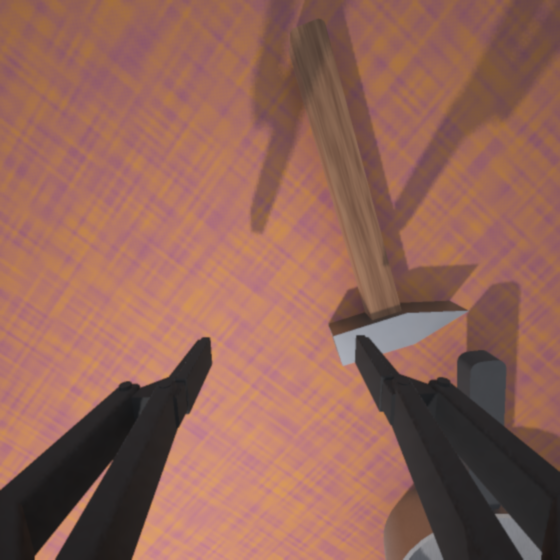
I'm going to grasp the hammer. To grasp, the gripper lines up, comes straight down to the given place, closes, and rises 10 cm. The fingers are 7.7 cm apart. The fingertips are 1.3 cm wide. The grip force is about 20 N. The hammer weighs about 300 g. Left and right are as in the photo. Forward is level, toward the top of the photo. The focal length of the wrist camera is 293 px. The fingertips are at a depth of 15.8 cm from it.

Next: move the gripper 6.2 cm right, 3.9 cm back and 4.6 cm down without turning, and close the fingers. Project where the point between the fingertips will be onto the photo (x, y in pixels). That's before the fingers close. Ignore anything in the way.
(369, 371)

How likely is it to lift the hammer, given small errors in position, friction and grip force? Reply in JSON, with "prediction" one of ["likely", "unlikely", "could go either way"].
{"prediction": "unlikely"}
